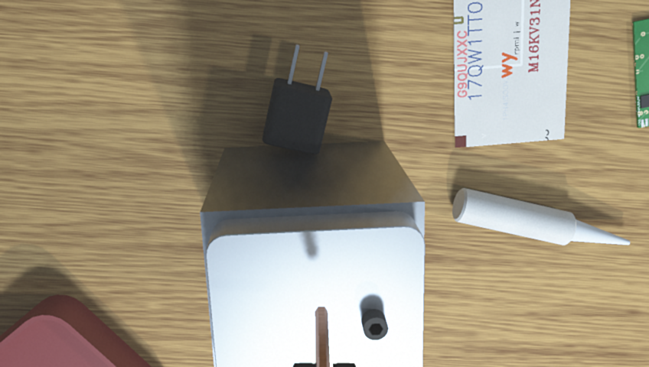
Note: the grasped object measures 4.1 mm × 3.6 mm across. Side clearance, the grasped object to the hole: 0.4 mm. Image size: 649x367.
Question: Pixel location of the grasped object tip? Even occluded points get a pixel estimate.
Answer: (321, 310)
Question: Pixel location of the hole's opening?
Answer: (375, 329)
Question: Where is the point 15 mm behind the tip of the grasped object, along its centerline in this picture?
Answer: (322, 338)
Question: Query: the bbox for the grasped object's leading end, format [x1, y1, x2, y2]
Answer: [315, 305, 327, 315]
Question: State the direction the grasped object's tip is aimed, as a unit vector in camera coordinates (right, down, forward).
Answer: [-0.02, -0.33, 0.94]
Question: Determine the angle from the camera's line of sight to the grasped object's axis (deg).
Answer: 31
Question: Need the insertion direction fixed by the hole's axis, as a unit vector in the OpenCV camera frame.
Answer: [-0.06, -0.29, 0.95]
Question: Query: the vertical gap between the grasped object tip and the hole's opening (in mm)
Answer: 7.5
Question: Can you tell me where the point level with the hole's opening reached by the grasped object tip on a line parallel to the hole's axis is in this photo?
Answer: (320, 299)
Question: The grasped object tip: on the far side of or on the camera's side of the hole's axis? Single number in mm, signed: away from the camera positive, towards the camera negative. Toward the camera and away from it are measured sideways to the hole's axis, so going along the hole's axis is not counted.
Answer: -14.6
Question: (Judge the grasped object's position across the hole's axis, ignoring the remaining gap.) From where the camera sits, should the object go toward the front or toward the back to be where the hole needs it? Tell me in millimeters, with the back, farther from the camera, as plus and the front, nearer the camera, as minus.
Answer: +14.6 mm
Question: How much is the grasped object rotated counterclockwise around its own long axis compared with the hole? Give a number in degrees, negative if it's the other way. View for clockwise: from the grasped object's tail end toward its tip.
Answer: -2
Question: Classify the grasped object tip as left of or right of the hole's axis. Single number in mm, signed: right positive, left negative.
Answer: -15.8
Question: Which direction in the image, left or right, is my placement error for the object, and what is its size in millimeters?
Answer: Left, 15.8 mm
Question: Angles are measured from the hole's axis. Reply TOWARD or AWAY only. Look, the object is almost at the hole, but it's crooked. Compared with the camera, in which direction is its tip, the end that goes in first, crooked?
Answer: TOWARD
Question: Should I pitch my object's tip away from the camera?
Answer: Yes.
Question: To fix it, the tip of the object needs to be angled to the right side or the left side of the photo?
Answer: It needs to be angled to the left side.
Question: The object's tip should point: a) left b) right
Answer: a
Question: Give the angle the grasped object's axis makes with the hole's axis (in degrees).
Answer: 3
